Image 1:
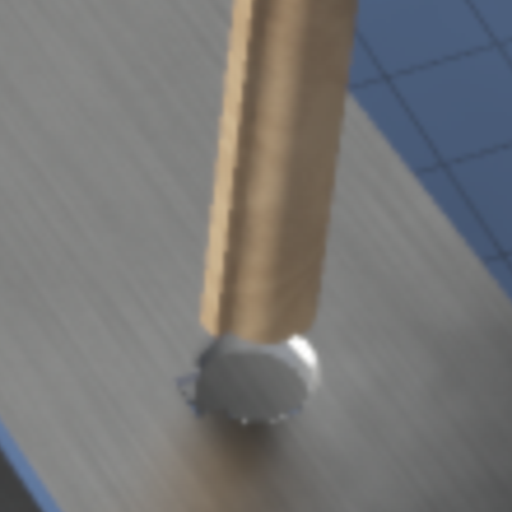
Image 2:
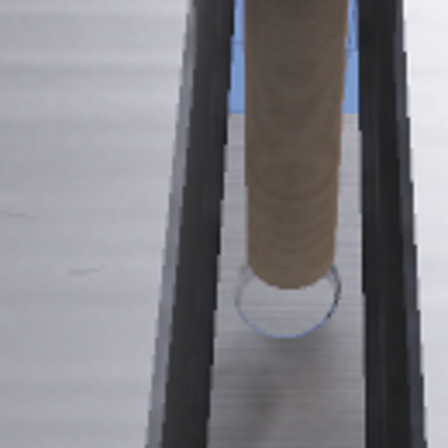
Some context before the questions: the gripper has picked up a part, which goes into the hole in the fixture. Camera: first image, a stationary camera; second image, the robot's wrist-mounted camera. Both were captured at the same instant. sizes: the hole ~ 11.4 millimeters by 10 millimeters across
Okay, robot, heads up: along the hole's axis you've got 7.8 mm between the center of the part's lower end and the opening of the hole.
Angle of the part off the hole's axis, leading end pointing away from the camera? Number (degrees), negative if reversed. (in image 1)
-2

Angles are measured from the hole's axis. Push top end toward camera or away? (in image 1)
toward

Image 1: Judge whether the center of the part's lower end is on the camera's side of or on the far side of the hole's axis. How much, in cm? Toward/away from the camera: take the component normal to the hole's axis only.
Far side, 0.10 cm

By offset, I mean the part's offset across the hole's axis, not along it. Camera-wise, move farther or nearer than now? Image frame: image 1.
Nearer

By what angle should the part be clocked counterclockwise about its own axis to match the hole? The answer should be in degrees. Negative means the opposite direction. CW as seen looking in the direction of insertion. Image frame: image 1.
-2

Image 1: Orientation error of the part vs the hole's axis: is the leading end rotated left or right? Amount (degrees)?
Right, 1°
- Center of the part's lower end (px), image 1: (265, 305)
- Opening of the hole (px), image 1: (254, 371)
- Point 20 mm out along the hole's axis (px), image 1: (278, 220)
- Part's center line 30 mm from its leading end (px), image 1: (296, 54)
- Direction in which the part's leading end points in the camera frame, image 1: [0.02, 0.66, 0.75]
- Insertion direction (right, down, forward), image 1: [0.00, 0.63, 0.78]
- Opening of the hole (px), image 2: (286, 288)
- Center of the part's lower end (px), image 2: (291, 249)
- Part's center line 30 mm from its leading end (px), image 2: (295, 50)
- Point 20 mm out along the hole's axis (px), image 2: (278, 168)
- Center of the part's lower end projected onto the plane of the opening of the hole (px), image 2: (293, 293)
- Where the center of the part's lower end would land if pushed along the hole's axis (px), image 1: (256, 363)

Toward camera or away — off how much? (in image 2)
0.7 mm toward the camera.
